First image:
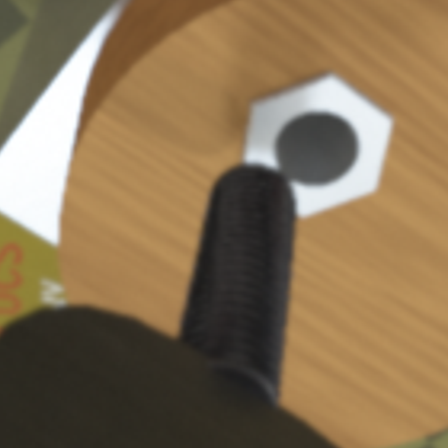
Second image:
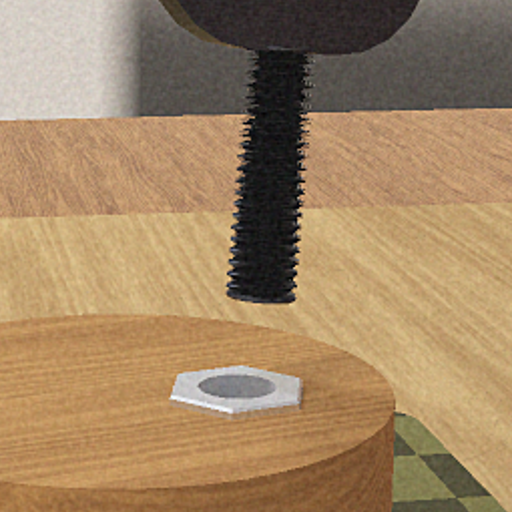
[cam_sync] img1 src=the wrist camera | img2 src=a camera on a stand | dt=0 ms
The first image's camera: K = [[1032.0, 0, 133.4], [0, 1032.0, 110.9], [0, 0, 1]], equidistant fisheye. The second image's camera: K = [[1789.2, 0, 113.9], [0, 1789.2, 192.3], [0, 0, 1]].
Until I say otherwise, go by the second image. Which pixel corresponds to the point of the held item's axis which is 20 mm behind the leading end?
[272, 152]

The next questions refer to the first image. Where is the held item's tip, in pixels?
[253, 199]

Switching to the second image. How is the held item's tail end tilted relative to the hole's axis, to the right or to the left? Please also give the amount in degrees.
4° right

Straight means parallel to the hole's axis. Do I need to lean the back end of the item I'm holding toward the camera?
Yes.

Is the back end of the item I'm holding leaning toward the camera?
No.

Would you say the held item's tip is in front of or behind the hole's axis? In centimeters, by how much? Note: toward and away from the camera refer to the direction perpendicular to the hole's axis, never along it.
0.8 cm behind

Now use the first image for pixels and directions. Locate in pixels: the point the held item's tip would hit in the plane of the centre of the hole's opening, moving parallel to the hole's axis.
[248, 155]

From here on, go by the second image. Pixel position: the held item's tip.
[260, 298]

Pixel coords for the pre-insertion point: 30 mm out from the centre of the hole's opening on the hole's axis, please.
[239, 165]

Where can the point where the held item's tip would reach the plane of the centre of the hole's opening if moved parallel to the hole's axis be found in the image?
[259, 369]

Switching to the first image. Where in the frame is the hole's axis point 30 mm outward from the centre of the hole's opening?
[352, 301]

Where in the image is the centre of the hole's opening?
[316, 149]

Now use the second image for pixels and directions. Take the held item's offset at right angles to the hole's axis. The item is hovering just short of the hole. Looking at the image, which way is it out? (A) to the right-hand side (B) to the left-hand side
A

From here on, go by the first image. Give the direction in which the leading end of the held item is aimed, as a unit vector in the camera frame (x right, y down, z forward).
[0.18, -0.43, 0.89]

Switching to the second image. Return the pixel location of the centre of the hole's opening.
[237, 386]

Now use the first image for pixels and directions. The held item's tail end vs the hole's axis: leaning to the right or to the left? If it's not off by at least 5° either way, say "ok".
left

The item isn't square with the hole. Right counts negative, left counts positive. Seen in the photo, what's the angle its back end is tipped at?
7°
